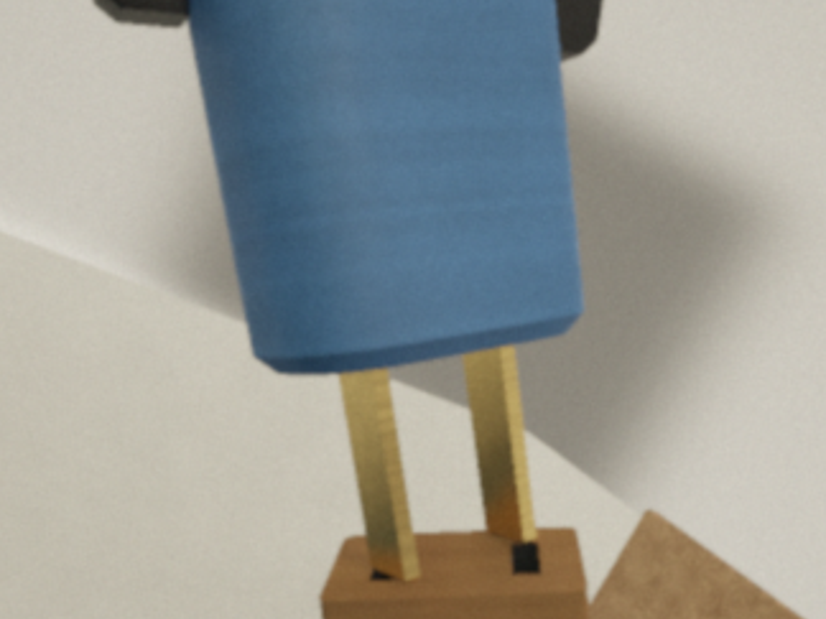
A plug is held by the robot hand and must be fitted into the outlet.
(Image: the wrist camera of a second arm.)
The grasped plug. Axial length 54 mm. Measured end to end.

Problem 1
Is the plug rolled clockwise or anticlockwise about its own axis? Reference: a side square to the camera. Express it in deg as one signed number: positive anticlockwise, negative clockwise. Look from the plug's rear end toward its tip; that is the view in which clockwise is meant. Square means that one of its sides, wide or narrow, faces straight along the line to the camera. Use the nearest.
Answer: +30
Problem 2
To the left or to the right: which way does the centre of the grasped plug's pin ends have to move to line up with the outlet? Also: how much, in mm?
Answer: 0.1 mm right
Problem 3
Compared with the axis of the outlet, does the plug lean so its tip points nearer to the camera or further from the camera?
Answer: Nearer
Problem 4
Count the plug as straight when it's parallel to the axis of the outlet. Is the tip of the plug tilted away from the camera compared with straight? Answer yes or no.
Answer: no
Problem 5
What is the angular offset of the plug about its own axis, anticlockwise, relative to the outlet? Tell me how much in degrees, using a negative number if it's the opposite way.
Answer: +36
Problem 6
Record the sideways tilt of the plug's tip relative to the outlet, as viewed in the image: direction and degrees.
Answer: Right, 4°
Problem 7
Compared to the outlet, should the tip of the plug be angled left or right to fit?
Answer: Left.
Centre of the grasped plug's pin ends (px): (455,555)
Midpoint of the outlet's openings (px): (456,561)
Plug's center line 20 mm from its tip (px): (423,336)
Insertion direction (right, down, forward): [0.04, 0.93, 0.36]
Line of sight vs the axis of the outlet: 67°
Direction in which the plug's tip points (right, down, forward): [0.12, 0.95, 0.27]
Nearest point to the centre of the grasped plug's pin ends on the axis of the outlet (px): (456,555)
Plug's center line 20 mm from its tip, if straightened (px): (440,337)
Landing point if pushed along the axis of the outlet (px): (456,561)
